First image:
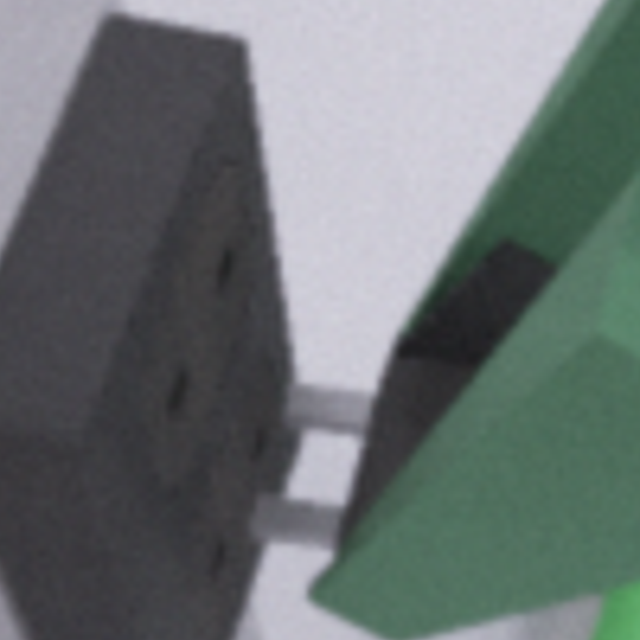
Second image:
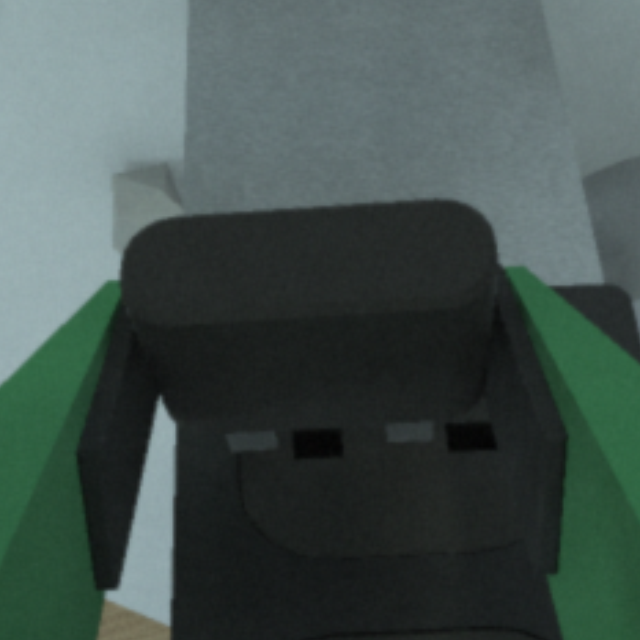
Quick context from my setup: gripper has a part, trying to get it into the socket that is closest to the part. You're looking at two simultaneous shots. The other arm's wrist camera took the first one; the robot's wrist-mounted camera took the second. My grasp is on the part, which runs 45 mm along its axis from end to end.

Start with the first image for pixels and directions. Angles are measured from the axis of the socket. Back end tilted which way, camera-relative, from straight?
Toward the camera.

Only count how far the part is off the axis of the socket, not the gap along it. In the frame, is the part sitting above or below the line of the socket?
Above

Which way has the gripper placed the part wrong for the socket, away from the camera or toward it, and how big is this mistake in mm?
Away from the camera, 4.4 mm.

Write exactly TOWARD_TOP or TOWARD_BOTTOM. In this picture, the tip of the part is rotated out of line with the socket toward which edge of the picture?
TOWARD_BOTTOM

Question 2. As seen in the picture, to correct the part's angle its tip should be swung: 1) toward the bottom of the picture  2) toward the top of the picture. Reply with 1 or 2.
2
